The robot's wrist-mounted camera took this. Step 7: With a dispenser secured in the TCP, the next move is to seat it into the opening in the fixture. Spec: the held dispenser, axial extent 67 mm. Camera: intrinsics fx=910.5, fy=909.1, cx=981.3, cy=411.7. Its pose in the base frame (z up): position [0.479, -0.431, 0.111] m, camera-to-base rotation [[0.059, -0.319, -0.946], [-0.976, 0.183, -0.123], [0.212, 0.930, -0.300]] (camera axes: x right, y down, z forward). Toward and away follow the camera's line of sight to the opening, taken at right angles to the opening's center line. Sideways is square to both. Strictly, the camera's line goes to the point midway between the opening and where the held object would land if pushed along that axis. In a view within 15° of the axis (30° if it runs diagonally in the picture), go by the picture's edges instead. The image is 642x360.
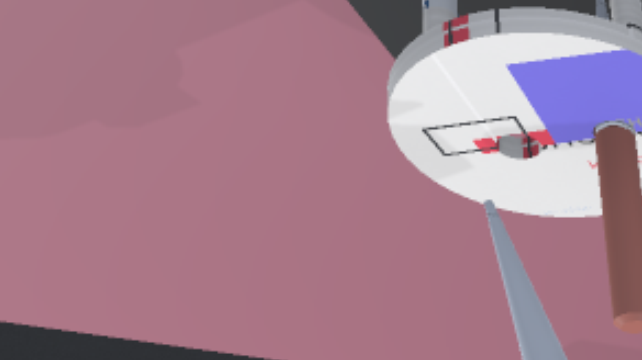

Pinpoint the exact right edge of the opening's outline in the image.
(541, 148)

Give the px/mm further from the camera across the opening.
3.6

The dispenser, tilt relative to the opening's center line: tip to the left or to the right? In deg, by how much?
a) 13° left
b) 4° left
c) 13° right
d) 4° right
a

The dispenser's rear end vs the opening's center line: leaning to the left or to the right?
Right

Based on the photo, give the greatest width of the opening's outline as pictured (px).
46

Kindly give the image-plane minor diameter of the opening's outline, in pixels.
25

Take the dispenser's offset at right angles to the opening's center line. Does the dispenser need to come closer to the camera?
No.

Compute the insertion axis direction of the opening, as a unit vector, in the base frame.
[0.00, 0.00, -1.00]

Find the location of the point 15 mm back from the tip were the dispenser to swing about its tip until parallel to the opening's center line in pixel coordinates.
(493, 290)

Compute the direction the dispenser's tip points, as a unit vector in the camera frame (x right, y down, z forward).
[-0.41, -0.89, 0.20]

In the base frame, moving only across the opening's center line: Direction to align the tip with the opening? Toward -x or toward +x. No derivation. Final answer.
-x

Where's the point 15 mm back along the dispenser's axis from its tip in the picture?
(519, 288)

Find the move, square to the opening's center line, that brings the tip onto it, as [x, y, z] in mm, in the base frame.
[-11.9, -0.6, 0.0]

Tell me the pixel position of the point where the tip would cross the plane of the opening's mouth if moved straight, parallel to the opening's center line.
(482, 101)

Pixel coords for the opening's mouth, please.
(518, 146)

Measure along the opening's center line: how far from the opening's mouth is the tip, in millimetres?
18.3 mm

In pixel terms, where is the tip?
(488, 202)
